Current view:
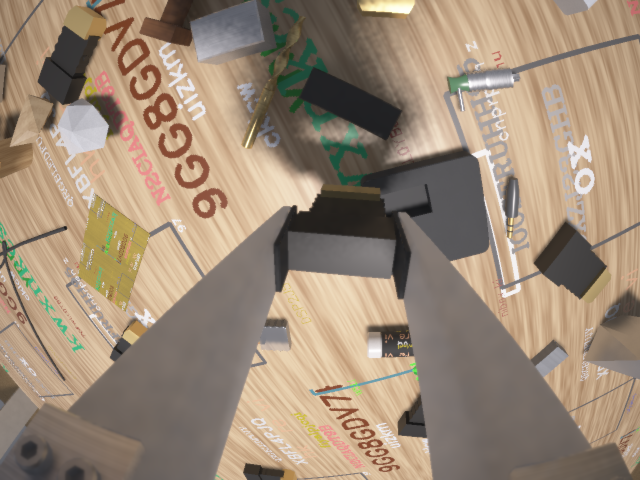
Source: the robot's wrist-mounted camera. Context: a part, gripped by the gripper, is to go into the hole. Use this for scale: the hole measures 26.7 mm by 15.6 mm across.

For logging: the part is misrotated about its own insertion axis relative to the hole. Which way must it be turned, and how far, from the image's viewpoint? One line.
counterclockwise 19.2 degrees

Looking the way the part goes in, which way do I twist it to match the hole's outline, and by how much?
Counterclockwise, 19.2°

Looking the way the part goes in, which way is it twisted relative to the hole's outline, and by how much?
Clockwise, 19.2°

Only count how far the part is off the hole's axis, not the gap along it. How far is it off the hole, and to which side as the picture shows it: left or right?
25.3 mm to the left

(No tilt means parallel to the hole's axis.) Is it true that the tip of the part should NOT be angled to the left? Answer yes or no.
no

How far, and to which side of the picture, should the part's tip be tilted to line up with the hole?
2.2° to the left

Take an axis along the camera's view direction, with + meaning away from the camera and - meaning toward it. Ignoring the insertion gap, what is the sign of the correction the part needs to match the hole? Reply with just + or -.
+

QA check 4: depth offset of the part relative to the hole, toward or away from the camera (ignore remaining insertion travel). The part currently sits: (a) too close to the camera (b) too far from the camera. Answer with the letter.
a
